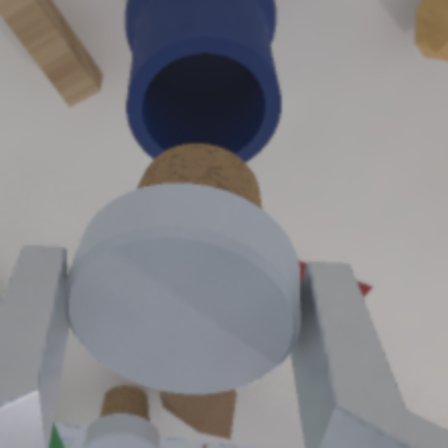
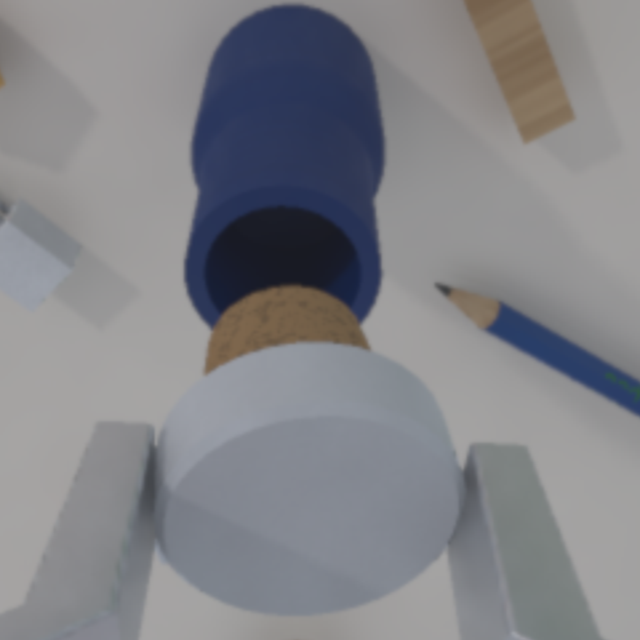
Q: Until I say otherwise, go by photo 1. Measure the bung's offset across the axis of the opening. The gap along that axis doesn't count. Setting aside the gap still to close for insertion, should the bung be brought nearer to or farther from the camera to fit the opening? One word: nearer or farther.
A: nearer
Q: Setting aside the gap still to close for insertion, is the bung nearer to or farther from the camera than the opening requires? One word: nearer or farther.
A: farther
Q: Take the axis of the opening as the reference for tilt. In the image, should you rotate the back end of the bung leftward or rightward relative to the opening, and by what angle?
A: Rightward, 6°
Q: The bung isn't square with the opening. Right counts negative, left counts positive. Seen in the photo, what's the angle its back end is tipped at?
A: 6°
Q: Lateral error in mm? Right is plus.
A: -1.2 mm
